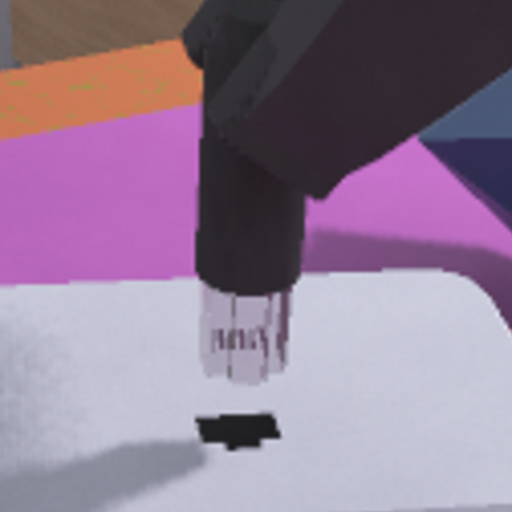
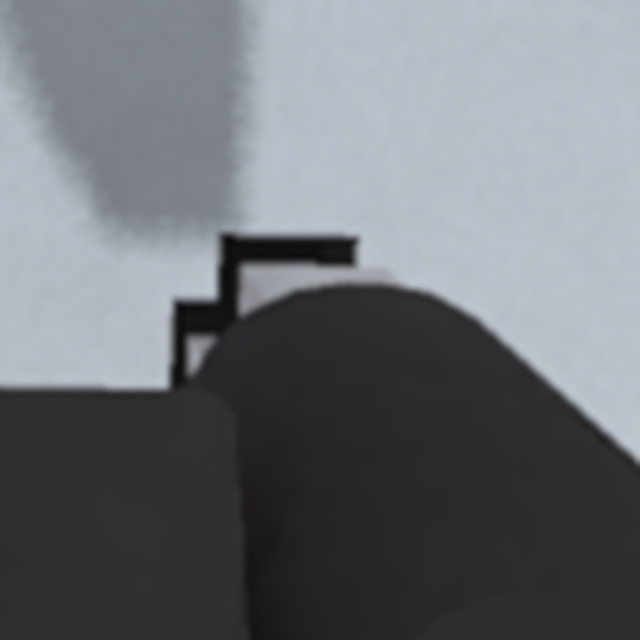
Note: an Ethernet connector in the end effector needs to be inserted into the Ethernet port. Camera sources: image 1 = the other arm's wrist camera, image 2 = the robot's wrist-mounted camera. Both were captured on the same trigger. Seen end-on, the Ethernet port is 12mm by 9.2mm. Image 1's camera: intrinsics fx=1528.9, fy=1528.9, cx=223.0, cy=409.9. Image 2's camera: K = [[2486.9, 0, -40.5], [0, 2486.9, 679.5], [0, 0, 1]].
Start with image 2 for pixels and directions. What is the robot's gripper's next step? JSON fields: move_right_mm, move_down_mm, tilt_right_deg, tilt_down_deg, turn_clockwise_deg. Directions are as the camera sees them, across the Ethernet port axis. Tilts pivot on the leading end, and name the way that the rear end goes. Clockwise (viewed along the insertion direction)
{"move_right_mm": 0.0, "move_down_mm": 0.1, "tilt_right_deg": 0, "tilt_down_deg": 0, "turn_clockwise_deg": 0}
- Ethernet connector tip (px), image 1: (241, 364)
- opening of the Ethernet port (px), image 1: (238, 427)
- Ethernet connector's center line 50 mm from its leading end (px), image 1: (263, 28)
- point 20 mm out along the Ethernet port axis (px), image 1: (244, 311)
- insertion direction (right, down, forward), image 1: [-0.04, 0.83, 0.55]
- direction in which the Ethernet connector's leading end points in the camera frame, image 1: [-0.05, 0.84, 0.55]
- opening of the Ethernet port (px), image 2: (282, 353)
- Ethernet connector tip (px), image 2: (307, 392)
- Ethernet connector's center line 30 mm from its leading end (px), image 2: (406, 553)
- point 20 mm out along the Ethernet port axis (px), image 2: (330, 431)
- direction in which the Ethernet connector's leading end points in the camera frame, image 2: [0.02, -0.30, 0.95]
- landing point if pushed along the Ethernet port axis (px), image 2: (282, 352)
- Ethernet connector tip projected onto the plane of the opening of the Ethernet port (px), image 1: (237, 427)
